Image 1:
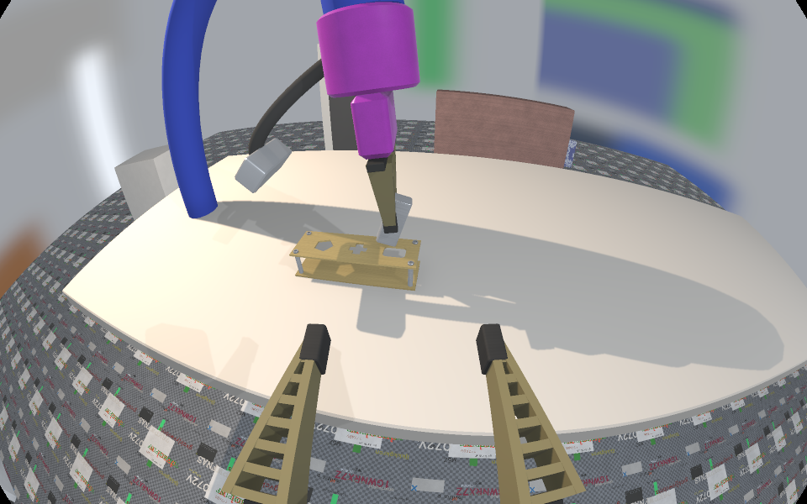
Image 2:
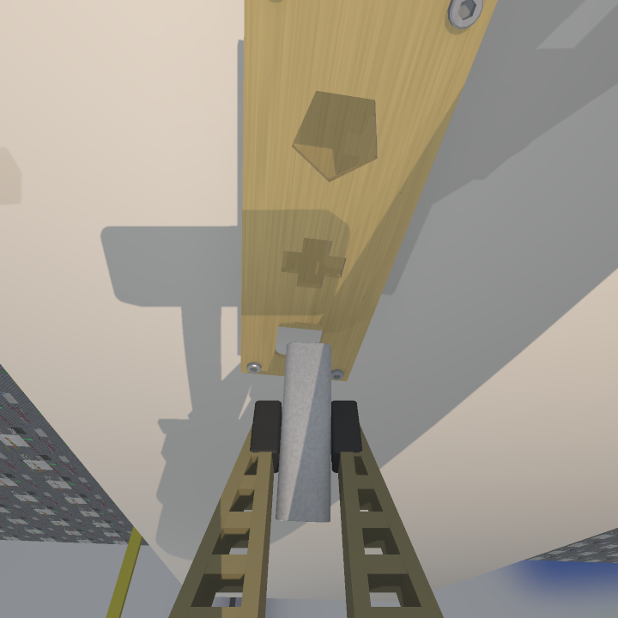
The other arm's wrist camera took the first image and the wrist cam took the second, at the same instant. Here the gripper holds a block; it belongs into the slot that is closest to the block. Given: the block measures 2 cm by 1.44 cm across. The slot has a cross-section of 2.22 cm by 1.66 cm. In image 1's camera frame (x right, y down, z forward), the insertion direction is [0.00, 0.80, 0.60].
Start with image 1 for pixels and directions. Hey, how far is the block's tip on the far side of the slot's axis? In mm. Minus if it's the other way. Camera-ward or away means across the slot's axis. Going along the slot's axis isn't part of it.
4.5
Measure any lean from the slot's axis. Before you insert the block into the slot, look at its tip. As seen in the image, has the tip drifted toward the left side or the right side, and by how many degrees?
The left side, 18 degrees
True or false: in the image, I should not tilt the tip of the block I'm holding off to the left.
True
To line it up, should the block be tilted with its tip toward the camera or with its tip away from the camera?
Tilt it 3° with its tip toward the camera.
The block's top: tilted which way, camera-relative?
Toward the camera.
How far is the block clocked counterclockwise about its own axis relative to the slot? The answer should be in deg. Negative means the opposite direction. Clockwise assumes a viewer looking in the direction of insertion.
8
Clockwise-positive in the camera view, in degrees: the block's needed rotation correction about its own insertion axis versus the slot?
8°
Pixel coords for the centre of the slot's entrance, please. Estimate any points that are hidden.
(394, 251)
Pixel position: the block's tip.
(386, 240)
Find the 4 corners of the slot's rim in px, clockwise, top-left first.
(385, 245), (407, 247), (404, 258), (381, 255)
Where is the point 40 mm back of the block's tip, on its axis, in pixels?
(398, 206)
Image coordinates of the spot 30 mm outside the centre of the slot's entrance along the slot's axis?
(394, 225)
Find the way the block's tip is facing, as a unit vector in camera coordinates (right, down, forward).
[-0.31, 0.74, 0.60]
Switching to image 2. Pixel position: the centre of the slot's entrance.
(298, 342)
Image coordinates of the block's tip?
(308, 352)
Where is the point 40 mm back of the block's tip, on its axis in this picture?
(304, 484)
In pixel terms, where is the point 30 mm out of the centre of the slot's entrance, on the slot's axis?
(296, 416)
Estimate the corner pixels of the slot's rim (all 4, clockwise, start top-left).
(278, 320), (325, 324), (315, 361), (274, 357)
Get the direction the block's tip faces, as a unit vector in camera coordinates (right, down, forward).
[0.04, -0.90, 0.44]
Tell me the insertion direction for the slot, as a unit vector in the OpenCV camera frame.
[0.01, -0.71, 0.70]
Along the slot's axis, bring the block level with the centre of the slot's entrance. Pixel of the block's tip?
(309, 328)
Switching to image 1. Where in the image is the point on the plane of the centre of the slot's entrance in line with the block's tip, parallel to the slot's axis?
(386, 249)
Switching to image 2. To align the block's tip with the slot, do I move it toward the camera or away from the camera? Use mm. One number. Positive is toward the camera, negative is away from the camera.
-8.0
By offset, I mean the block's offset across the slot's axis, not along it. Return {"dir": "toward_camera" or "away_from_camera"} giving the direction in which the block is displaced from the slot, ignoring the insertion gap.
{"dir": "toward_camera"}
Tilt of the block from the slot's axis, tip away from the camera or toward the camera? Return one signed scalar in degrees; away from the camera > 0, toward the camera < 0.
-18
